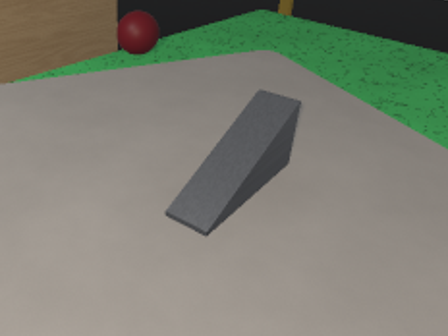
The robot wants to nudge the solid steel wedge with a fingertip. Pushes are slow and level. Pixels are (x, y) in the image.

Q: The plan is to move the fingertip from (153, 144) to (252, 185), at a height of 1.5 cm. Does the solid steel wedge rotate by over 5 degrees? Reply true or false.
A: true
